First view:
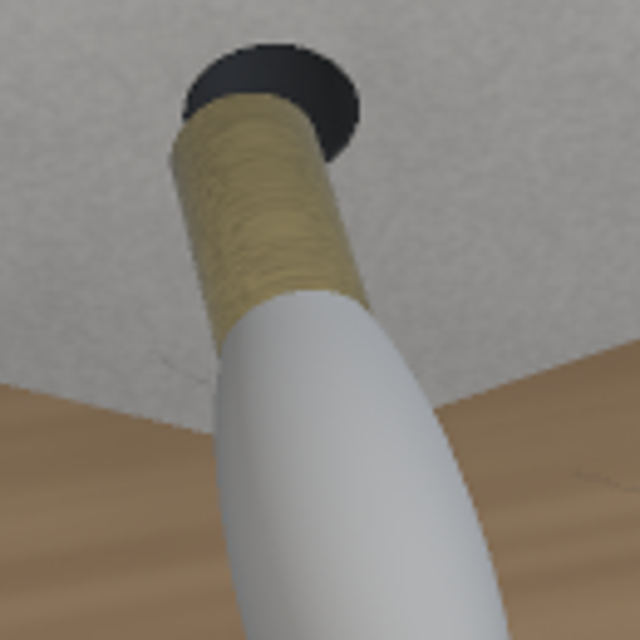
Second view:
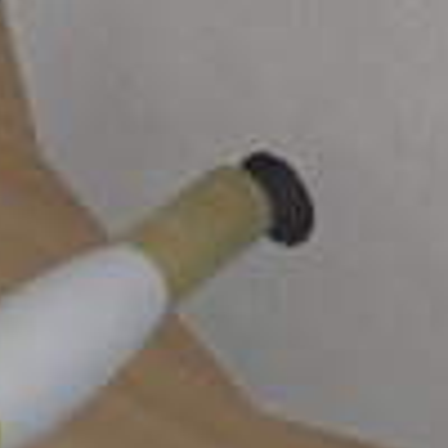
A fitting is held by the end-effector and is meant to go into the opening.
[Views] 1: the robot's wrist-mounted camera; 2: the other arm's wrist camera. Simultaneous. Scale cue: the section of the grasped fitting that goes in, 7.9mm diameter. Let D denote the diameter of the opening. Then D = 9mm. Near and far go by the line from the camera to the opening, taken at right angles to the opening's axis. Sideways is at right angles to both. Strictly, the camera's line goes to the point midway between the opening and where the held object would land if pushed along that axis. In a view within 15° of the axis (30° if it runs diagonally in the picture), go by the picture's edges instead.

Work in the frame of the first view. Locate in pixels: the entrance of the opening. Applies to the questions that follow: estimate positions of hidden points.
[271, 113]
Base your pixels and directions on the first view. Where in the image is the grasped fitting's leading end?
[242, 149]
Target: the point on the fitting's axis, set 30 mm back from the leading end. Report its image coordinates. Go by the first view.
[356, 555]
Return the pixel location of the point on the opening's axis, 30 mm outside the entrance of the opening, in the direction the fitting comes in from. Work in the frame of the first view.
[303, 523]
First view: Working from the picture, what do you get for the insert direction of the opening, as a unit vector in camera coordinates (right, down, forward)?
[-0.09, -0.62, 0.78]
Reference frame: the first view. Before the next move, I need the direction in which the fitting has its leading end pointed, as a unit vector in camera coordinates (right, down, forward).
[-0.22, -0.60, 0.77]
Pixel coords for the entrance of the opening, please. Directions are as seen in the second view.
[275, 199]
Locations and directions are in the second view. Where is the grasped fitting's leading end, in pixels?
[238, 202]
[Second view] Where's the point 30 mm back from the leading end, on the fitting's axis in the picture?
[32, 359]
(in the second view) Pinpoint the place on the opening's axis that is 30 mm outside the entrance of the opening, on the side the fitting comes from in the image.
[40, 339]
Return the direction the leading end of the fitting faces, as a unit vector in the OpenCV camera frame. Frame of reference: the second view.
[0.65, -0.43, 0.63]
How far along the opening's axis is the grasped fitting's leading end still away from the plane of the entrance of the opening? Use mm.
3.3 mm
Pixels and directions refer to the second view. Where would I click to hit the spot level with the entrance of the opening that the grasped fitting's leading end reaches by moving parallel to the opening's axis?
[262, 188]
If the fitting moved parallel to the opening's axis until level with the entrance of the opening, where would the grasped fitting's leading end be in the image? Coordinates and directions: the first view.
[240, 110]
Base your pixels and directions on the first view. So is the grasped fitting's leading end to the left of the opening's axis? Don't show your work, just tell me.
Yes
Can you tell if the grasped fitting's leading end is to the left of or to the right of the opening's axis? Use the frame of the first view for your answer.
Left
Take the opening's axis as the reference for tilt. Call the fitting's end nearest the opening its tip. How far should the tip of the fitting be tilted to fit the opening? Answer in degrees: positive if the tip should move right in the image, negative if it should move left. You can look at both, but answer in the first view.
+8°
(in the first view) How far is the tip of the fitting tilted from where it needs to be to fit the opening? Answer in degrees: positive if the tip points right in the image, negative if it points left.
-8°
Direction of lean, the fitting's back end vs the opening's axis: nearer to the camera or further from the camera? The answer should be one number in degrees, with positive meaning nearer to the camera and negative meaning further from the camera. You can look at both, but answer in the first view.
1
